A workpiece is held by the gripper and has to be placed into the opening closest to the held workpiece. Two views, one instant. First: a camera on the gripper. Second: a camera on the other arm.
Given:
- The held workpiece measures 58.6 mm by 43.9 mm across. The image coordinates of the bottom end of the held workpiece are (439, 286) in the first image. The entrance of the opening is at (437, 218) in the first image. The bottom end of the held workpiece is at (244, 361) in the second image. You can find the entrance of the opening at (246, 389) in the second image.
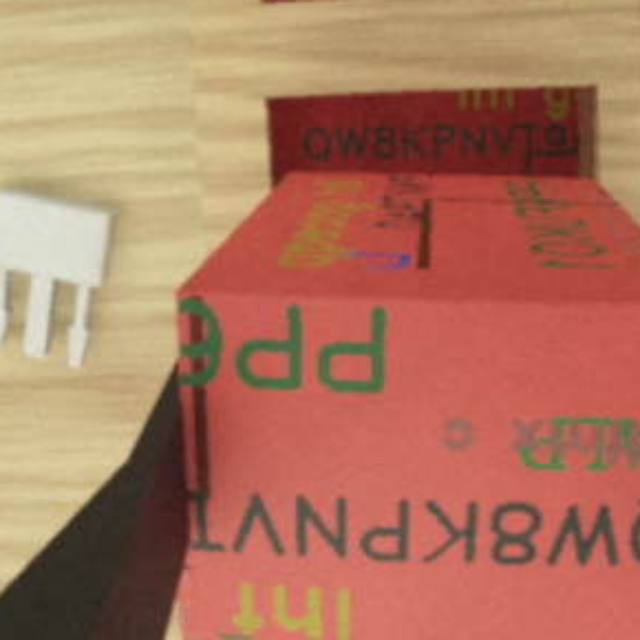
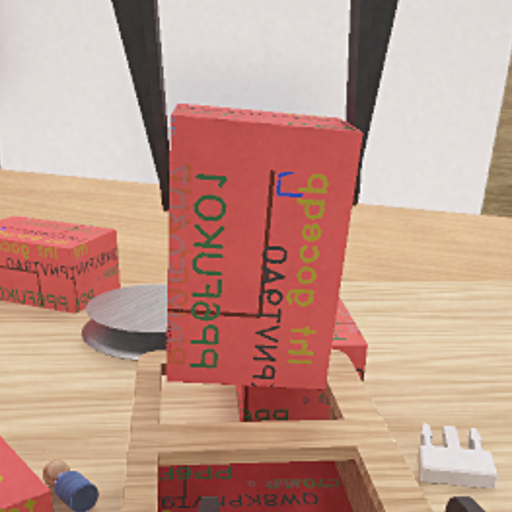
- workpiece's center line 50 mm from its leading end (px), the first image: (440, 373)
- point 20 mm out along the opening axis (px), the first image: (443, 239)
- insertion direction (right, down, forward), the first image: [0.05, -0.23, 0.97]
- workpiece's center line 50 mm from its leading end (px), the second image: (254, 232)
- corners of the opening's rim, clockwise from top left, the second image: (161, 363), (318, 360), (344, 419), (158, 424)
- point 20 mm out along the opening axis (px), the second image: (247, 340)
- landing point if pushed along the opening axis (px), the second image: (243, 375)
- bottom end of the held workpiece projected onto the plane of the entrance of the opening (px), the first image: (438, 278)

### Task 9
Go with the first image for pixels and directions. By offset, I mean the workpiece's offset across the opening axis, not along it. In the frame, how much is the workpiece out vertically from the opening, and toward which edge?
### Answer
12.4 mm, toward the bottom edge

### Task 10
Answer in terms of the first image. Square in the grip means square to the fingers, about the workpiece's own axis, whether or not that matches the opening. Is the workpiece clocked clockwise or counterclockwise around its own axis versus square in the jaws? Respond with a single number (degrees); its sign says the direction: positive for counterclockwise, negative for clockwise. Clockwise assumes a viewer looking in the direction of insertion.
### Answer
0

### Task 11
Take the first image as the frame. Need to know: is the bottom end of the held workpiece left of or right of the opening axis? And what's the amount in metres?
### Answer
right, 0.0005 m

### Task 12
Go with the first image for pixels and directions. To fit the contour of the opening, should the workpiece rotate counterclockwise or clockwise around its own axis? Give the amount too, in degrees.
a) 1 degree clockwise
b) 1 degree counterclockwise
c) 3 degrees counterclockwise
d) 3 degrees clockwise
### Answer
c

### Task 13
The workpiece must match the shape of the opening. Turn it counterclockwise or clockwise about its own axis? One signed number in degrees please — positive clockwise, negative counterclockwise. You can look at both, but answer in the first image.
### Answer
-3
